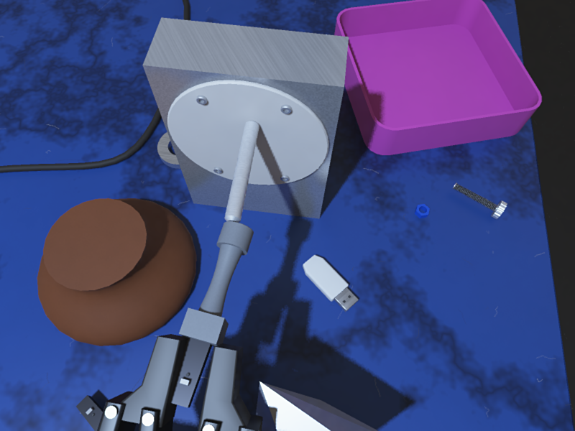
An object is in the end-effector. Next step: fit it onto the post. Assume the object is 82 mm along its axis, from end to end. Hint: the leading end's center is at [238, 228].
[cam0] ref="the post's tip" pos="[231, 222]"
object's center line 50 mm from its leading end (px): [204, 328]
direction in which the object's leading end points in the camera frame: [0.26, -0.89, 0.38]
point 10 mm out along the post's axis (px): [228, 240]
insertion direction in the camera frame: [0.13, -0.88, 0.46]
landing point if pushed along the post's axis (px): [239, 224]

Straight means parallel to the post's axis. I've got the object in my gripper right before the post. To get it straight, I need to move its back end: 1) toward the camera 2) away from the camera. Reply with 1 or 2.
1

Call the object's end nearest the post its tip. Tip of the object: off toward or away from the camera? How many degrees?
Toward, 5°

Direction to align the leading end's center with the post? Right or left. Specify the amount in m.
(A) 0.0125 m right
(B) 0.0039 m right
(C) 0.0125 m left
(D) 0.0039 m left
D

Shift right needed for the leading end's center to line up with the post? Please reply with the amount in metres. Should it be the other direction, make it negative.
-0.0039

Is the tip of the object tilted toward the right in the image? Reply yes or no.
yes

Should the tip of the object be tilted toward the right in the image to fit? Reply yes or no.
no
